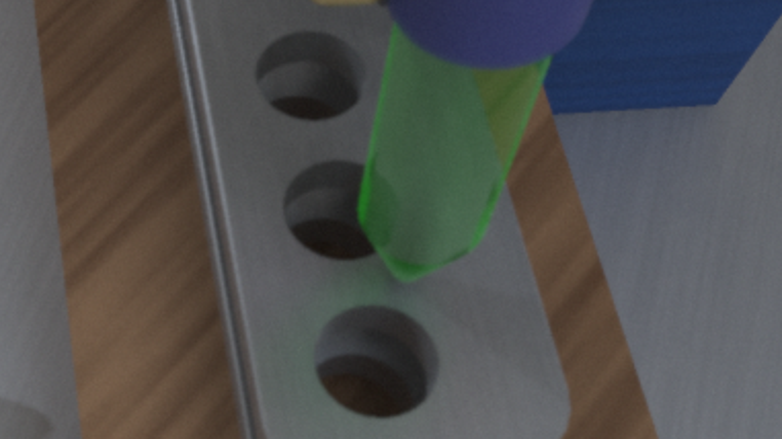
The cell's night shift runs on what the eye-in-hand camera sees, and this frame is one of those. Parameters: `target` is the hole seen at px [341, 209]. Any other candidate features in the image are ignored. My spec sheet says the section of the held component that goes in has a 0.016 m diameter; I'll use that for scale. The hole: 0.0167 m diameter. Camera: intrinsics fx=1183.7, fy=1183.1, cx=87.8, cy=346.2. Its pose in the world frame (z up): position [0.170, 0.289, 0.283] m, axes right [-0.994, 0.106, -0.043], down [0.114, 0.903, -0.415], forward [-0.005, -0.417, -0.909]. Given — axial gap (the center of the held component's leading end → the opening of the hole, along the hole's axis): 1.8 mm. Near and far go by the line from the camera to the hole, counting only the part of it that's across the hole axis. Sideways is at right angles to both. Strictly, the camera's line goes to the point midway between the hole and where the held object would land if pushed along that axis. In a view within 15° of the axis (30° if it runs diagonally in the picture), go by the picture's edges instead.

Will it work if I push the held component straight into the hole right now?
No. Tilt the held component's rear end 4° to the right, pivoting on its tip. Move the held component 11.1 mm to the left and 7.2 mm away from the viewer. Then guide it straight in.

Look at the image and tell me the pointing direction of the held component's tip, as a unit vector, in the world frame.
[-0.04, 0.05, -1.00]

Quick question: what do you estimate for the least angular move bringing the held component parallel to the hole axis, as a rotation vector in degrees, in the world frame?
[-3, -3, 0]

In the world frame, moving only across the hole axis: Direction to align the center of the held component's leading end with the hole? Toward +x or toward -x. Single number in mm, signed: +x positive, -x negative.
6.4

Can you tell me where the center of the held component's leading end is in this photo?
(406, 269)

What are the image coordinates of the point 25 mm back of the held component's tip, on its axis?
(437, 161)

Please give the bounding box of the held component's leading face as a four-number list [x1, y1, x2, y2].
[391, 256, 421, 281]

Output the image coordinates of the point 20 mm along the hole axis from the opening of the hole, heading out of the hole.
(365, 127)

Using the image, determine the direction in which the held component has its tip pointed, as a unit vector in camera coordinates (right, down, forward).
[0.09, 0.46, 0.89]

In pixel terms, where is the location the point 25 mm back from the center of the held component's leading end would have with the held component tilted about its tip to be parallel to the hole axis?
(448, 168)

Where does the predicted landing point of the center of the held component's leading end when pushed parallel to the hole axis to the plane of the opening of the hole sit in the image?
(403, 275)
